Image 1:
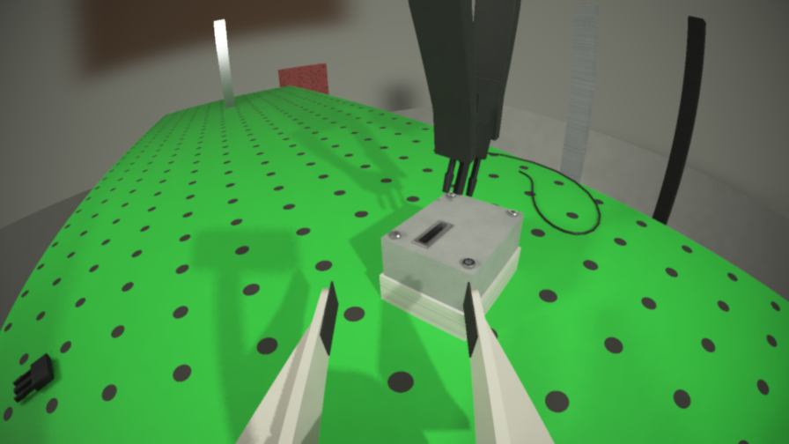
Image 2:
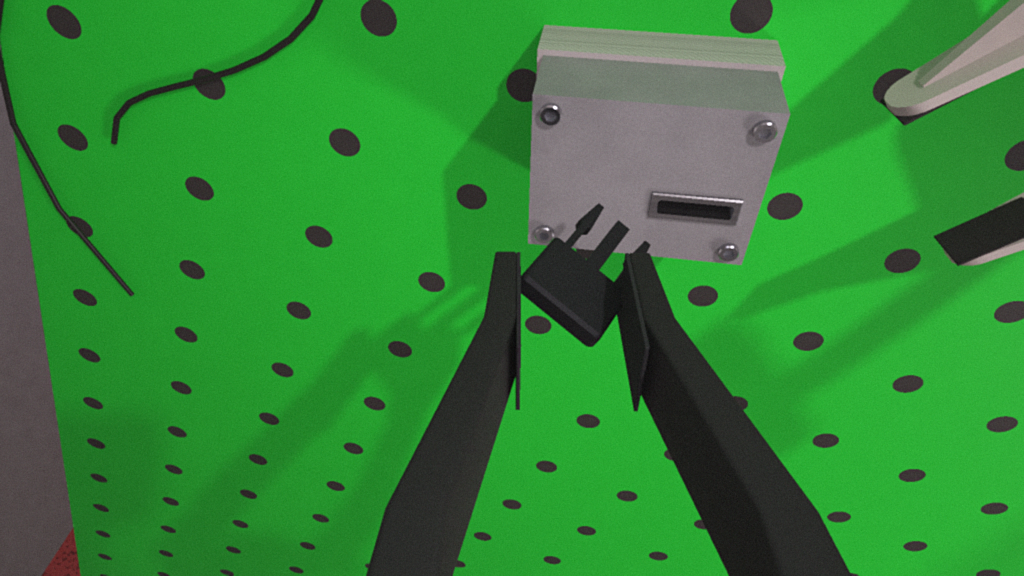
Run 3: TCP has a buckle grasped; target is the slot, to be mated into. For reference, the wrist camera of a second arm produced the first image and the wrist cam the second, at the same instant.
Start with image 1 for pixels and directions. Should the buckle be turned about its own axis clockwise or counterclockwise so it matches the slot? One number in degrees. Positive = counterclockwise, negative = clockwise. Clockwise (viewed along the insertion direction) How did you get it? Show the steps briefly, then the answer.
Across its tip, its midline runs from [443, 192] to [470, 196]
Matched to the slot, that would run from [449, 194] to [464, 194]
So it's rolled about 25° clockwise
So: 25
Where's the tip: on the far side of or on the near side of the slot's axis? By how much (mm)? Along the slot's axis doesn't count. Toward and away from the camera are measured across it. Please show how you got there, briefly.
Image 1: tip at [457, 194], slot at [433, 232]
Image 2: tip at [621, 227], slot at [694, 210]
Let g be the gap along the axis, d the offset away from image 1's camera, and s the offset to the right in image 1
s ≈ 12.2 mm
In image 1 it looks 21.7 mm out along the axis: 0.85 g + 0.53 d - 0.02 s = 21.7
In image 2 it looks -21.3 mm across the axis (right is positive): -0.96 d - 0.26 s = -21.3
Solving: g = 14.0 mm, d = 18.9 mm
So: Far side, 18.9 mm
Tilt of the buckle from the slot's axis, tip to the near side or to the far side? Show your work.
Tip at [457, 194]
10 mm back along its center line: [461, 177]
If it were straight, that would be at [458, 178]
The difference has a component of 2.1 px to the far side
At about 0.69 px/mm, that's 2.1 / 0.69 = 3.0 mm
Its rear end leans asin(3.0 / 10) = 17° that way, so its tip points to the near side
So: Near side
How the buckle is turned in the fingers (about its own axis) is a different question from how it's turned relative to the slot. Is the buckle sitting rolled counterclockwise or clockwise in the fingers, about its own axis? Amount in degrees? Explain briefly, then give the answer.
Across its tip, its midline runs from [443, 192] to [470, 196]
Square in the fingers, that would run from [449, 194] to [464, 194]
So it's rolled about 26° clockwise
So: Clockwise, 26°
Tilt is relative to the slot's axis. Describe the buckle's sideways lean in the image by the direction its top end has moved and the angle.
Right, 12°
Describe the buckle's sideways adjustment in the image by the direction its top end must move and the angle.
Left, 12°
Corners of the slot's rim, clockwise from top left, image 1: [417, 240], [440, 222], [448, 224], [425, 243]
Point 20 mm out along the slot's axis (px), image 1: [434, 198]
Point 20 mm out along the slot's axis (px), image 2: [697, 251]
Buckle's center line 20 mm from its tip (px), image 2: [592, 265]
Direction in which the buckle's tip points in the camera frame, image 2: [0.51, -0.58, 0.64]
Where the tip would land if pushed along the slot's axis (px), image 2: [622, 199]
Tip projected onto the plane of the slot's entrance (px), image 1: [456, 216]
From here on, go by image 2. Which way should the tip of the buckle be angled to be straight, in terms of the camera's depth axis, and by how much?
Toward the camera, 5°
